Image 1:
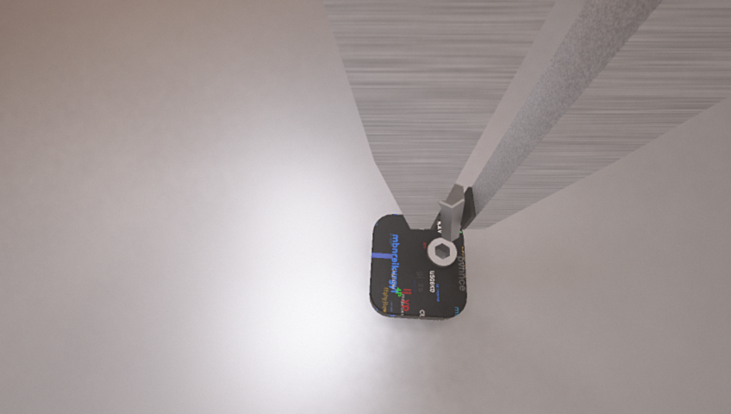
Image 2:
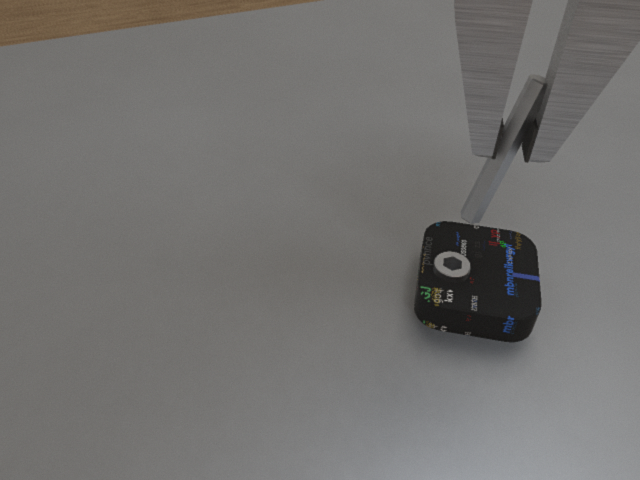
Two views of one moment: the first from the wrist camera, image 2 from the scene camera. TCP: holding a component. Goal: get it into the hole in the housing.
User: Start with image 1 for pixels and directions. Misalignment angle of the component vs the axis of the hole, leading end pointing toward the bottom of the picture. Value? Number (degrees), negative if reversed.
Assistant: -7
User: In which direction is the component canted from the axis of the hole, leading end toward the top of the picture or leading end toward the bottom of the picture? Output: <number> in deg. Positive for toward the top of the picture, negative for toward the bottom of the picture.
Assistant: 7
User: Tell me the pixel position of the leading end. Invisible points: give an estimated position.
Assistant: (449,233)
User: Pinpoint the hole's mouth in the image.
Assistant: (442,251)
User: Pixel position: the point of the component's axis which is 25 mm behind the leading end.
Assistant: (450,220)
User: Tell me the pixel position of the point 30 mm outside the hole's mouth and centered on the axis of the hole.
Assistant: (456,232)
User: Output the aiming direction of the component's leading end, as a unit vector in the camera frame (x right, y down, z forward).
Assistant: [0.23, 0.27, 0.94]
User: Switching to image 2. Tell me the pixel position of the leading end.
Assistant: (469,218)
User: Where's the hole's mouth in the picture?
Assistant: (452,263)
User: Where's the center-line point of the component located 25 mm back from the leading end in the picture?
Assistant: (496,165)
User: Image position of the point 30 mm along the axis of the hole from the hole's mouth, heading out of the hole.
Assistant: (465,209)
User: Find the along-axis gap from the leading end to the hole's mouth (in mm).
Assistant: 26.6
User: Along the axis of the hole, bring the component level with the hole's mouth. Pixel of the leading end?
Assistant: (457,265)
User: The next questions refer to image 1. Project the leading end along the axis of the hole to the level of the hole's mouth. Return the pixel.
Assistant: (438,249)
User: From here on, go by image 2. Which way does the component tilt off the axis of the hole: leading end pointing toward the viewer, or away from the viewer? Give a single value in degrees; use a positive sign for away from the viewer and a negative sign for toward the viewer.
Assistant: -10
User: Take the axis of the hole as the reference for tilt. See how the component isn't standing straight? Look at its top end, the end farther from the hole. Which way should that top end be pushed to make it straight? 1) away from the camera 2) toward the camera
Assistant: 2
